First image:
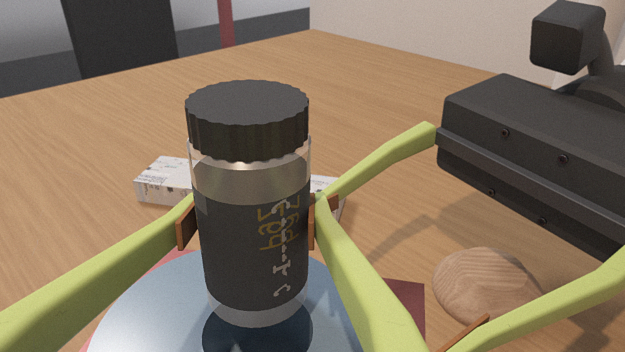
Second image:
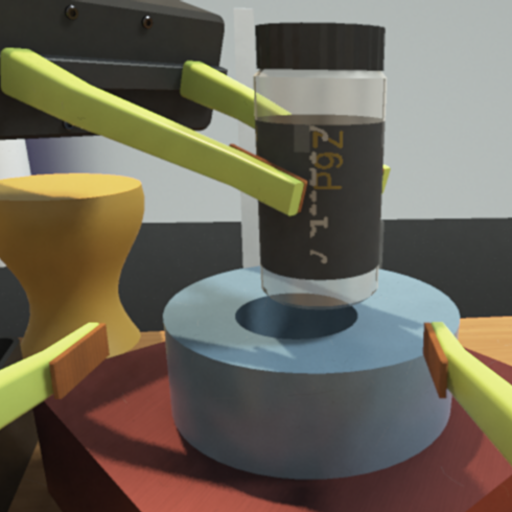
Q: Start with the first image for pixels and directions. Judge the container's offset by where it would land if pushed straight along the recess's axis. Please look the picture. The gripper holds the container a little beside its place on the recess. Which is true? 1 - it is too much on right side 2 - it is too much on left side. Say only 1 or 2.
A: 1

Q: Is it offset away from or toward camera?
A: Away
